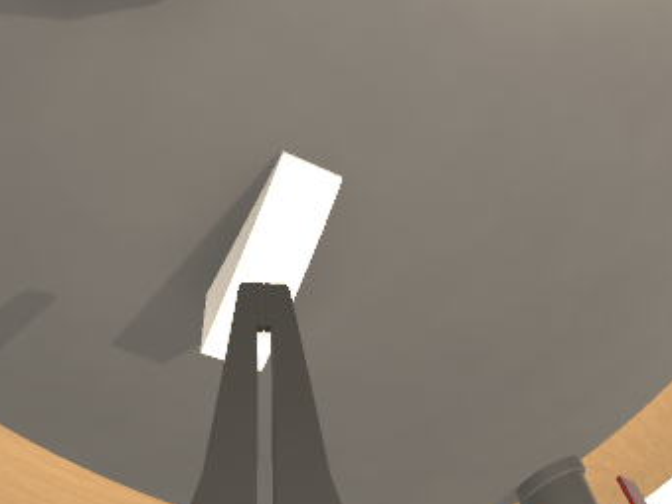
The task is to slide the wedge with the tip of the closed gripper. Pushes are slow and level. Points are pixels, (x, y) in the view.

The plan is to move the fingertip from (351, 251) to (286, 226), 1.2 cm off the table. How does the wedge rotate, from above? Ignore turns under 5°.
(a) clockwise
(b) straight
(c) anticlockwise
c
